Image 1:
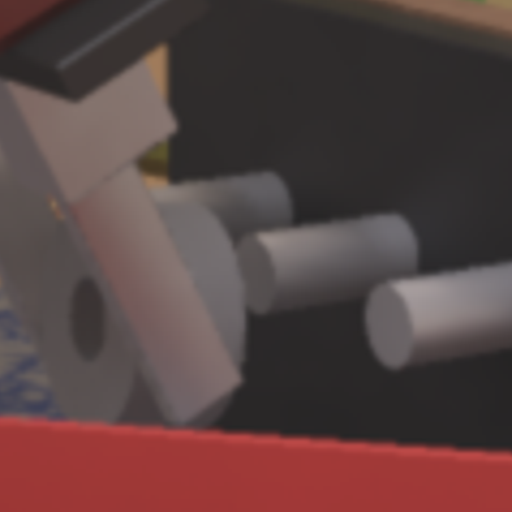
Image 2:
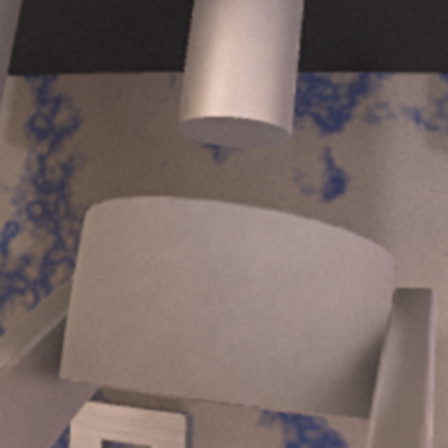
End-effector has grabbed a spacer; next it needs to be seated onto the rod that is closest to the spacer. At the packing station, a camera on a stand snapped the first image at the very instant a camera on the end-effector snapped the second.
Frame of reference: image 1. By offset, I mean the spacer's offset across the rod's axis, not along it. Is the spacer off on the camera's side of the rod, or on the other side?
the other side

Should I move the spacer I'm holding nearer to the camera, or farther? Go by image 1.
I should move it nearer.

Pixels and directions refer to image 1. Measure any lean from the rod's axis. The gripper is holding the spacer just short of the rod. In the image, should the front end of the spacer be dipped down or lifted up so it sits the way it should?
up

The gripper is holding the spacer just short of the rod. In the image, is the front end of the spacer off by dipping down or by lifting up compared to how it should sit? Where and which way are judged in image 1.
down
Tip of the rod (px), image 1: [254, 274]
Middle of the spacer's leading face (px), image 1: [192, 316]
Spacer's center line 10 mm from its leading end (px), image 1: [134, 317]
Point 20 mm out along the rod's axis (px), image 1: [142, 291]
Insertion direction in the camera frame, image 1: [0.82, -0.15, 0.55]
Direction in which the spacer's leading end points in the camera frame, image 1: [0.85, -0.03, 0.53]
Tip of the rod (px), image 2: [234, 133]
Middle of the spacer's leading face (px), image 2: [239, 244]
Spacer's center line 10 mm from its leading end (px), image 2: [228, 332]
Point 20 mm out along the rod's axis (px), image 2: [222, 318]
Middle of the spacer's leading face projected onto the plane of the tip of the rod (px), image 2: [247, 145]
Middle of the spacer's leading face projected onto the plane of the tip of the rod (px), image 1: [255, 306]

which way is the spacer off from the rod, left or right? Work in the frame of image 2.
right

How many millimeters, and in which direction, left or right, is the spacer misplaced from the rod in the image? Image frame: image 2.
1.5 mm, right

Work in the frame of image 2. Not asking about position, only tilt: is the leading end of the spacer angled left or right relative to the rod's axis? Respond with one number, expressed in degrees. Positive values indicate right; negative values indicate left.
5

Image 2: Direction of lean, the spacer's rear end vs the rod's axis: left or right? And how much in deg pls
Left, 5°
